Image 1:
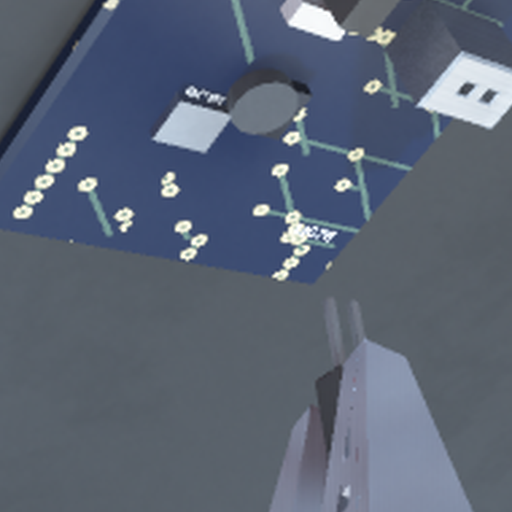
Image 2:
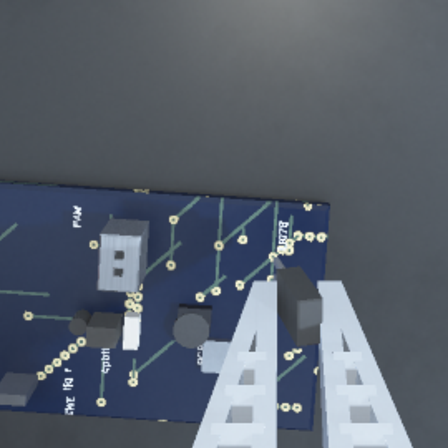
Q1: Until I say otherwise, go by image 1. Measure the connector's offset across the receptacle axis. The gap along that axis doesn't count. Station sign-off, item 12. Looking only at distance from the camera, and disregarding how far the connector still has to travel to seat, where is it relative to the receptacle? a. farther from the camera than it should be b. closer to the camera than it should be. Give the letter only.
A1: a

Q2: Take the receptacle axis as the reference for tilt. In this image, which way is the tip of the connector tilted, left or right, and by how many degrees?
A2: Right, 13.0 degrees

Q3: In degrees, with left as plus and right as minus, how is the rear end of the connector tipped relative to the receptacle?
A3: +13.0°

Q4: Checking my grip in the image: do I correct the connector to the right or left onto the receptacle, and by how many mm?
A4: Right, 24.5 mm

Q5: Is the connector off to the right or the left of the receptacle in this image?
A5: The left

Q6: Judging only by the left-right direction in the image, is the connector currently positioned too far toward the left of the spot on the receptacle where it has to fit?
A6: Yes

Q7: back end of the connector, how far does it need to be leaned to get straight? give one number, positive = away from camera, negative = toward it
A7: -8.6°
